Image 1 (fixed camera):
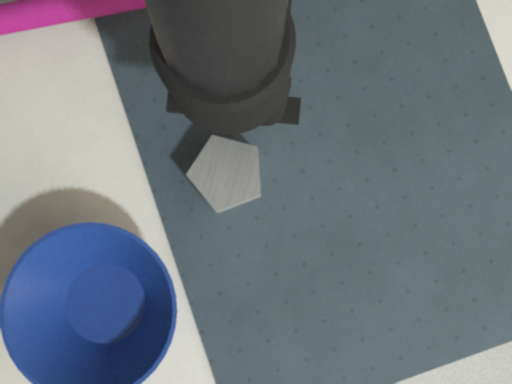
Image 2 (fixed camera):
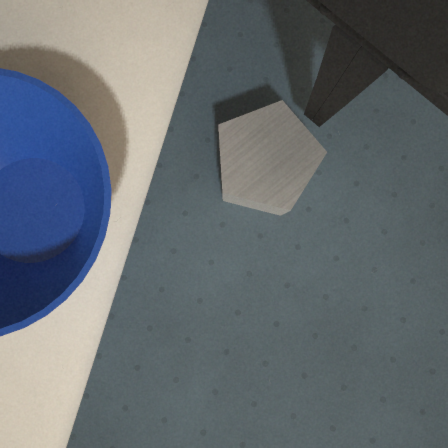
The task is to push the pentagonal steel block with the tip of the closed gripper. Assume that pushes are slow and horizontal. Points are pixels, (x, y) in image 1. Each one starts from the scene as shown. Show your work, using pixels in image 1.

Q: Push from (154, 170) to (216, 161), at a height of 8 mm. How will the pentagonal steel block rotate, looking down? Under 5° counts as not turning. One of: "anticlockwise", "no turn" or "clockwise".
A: Center of mass: (227, 174)
Looking along the push, its line passes 13 mm left of the center of mass.
Pushing on the left turns it clockwise.
Answer: clockwise

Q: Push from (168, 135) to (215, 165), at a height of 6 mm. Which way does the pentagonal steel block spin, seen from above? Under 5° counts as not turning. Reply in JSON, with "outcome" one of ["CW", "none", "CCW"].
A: Center of mass: (227, 174)
Looking along the push, its line passes 1 mm left of the center of mass.
That leaves almost no lever to turn it.
Answer: {"outcome": "none"}
